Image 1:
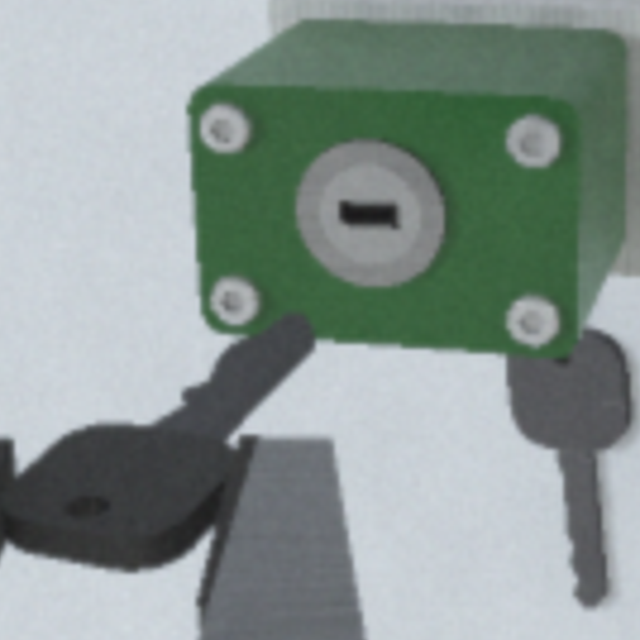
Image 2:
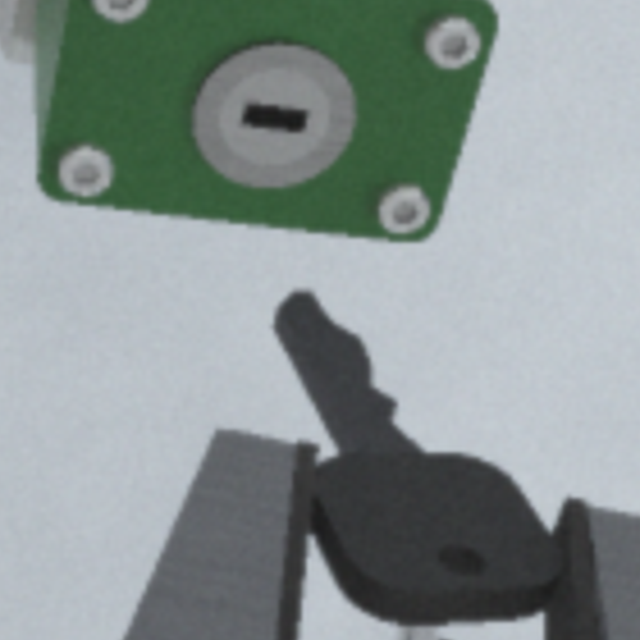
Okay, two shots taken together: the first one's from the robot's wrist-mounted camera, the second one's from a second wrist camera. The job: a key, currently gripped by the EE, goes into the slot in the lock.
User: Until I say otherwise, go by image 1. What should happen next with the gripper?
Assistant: Tilt the key's rear end 7.5° to the right and 4.1° toward the top of the picture, pivoting on its tip. Move the key 3 mm to the left. Then slide it straight in.
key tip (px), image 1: (295, 323)
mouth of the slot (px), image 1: (369, 214)
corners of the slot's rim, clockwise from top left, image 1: (339, 201), (399, 204), (400, 228), (340, 225)
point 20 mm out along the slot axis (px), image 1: (322, 266)
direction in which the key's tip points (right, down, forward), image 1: [0.33, -0.47, 0.81]
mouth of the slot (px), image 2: (274, 117)
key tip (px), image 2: (300, 301)
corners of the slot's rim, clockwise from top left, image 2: (245, 101), (309, 110), (303, 133), (240, 125)
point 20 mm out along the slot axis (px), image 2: (299, 206)
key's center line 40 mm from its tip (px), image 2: (442, 553)
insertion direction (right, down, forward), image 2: [-0.20, -0.45, 0.87]
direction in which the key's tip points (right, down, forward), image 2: [-0.34, -0.40, 0.85]
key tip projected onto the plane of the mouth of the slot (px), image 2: (252, 115)
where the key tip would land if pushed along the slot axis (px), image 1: (390, 215)
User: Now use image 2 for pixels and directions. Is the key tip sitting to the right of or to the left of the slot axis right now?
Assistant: left
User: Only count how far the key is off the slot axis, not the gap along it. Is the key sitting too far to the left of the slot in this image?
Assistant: Yes
